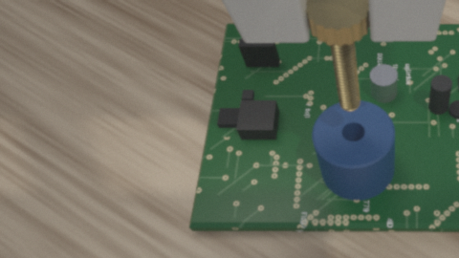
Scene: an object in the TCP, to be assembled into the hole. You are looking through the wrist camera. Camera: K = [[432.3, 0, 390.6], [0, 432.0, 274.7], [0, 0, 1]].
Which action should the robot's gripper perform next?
It's lined up and straight, so slide it straight in.

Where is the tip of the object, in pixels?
(349, 103)

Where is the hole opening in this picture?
(353, 131)

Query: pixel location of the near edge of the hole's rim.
(354, 141)

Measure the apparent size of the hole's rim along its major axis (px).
23 px

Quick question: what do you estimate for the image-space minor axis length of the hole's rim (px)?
19 px

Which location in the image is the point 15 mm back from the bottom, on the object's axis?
(341, 34)

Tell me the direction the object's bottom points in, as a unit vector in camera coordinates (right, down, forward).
[0.00, 0.35, 0.94]

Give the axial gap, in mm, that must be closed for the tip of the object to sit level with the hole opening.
8.3 mm

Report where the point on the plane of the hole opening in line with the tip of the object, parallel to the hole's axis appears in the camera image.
(353, 132)
